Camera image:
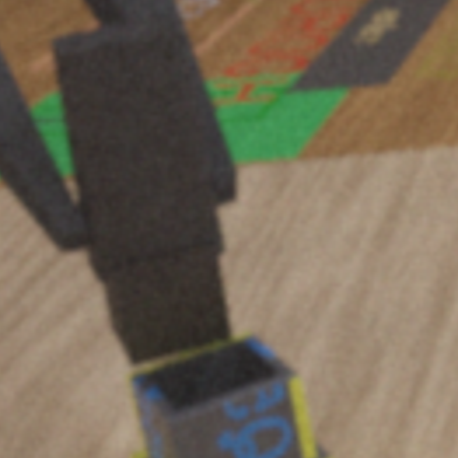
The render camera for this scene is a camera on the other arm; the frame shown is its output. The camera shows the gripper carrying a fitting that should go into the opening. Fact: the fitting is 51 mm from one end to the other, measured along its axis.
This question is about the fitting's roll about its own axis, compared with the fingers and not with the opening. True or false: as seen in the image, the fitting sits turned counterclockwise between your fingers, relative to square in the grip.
False
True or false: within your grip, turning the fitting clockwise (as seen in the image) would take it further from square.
True
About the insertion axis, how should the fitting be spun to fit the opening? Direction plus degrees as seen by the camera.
CCW 6°
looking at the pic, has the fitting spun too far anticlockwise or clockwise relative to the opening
clockwise
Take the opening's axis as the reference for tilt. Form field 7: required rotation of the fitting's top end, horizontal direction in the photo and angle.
Left, 2°
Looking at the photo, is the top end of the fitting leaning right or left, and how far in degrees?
Right, 2°
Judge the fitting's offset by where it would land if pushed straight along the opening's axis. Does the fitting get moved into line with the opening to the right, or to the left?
right
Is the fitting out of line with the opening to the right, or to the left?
left
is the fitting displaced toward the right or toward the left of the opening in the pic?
toward the left
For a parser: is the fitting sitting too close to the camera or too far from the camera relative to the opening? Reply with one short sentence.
It is too far from the camera.
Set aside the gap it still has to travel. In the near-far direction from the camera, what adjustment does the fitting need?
Move it nearer the camera.
